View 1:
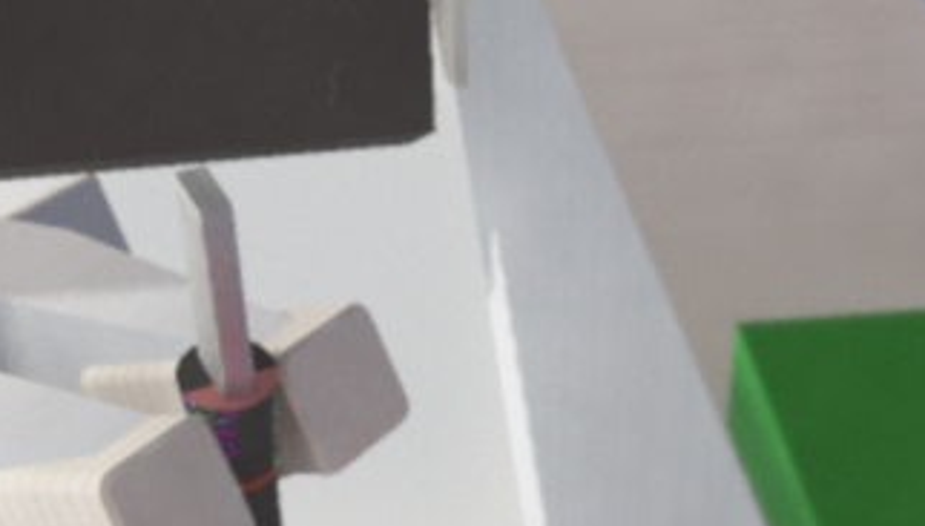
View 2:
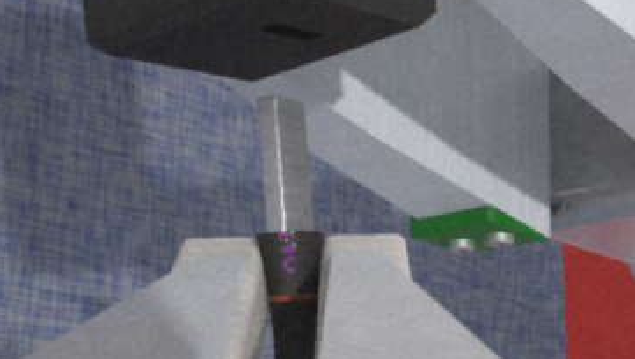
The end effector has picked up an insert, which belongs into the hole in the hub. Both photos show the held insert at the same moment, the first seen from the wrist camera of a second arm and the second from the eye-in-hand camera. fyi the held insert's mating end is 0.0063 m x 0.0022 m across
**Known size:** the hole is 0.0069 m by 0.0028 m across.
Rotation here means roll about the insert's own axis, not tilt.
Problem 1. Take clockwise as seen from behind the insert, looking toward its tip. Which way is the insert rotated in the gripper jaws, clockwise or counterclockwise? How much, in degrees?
Counterclockwise, 24°
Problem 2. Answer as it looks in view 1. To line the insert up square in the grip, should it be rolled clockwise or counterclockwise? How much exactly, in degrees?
Counterclockwise, 24°
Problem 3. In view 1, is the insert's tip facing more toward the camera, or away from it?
Toward
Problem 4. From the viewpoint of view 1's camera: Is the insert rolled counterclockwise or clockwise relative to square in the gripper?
Clockwise
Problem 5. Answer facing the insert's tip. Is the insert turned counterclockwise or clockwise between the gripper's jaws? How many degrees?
Clockwise, 24°
